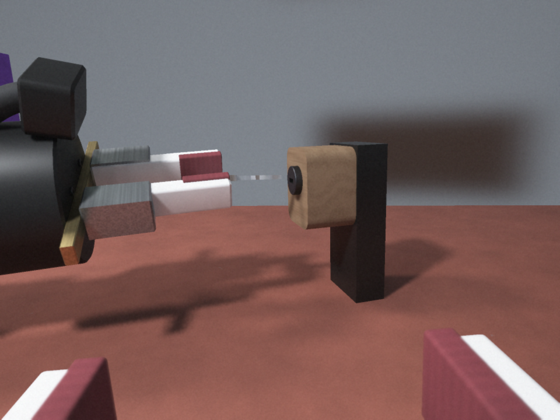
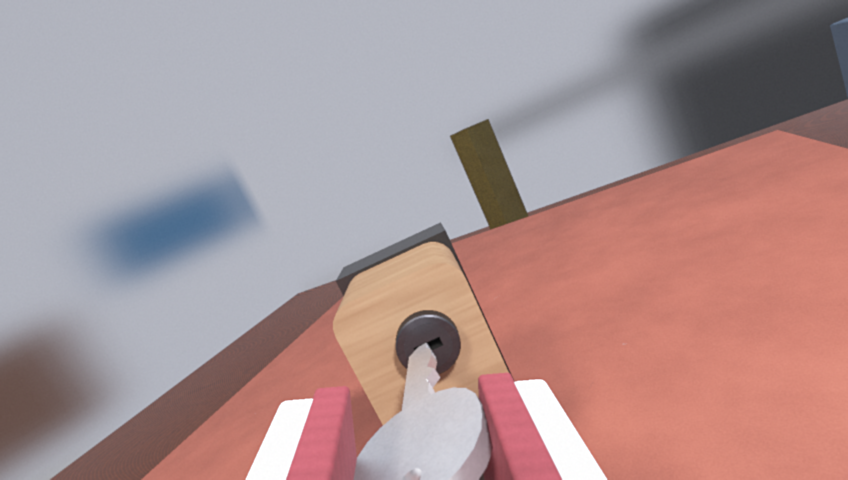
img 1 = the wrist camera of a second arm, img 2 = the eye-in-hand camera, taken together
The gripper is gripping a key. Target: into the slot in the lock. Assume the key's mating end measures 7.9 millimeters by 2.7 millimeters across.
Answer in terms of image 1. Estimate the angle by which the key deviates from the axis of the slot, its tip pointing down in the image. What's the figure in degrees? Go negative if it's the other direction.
3
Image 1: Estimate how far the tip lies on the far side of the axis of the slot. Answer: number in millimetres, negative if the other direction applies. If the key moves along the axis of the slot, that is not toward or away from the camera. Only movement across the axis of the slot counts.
0
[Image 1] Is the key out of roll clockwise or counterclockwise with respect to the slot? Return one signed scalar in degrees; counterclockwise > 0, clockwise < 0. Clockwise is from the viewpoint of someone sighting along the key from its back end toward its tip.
7
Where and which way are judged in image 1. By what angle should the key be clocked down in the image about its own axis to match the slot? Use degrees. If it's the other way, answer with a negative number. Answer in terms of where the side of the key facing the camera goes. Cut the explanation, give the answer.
7
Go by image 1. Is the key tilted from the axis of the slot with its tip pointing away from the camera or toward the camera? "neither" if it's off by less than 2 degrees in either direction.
Toward
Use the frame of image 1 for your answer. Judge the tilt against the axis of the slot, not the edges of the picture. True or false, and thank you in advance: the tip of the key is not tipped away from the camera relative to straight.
True
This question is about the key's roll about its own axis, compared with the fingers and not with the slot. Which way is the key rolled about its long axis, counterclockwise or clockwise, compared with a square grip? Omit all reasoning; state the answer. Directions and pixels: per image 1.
Counterclockwise
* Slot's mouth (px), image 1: (291, 180)
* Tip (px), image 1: (281, 176)
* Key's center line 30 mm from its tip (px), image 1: (234, 178)
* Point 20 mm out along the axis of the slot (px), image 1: (261, 182)
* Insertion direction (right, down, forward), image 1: [0.96, -0.09, 0.25]
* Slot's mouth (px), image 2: (428, 346)
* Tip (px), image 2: (425, 348)
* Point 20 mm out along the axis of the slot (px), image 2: (433, 382)
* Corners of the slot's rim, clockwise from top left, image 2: (413, 348), (439, 336), (443, 345), (417, 356)
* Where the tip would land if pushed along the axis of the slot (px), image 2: (423, 338)
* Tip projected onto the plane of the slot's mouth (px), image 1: (291, 176)
